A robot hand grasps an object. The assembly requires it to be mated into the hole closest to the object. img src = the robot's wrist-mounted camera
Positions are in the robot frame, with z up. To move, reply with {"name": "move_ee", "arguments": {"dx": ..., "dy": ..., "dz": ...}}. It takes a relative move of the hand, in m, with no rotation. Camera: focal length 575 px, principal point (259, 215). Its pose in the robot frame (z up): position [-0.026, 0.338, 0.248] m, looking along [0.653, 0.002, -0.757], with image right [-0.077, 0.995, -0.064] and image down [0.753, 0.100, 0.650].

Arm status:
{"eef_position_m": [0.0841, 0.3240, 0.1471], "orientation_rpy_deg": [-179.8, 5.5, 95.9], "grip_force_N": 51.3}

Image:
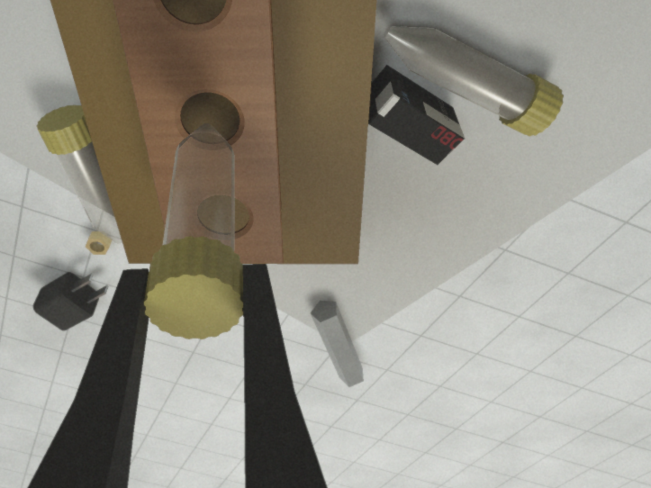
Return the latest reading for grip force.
51.3 N

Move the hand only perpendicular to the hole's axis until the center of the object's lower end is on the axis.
{"name": "move_ee", "arguments": {"dx": 0.0007, "dy": 0.0001, "dz": 0.0000}}
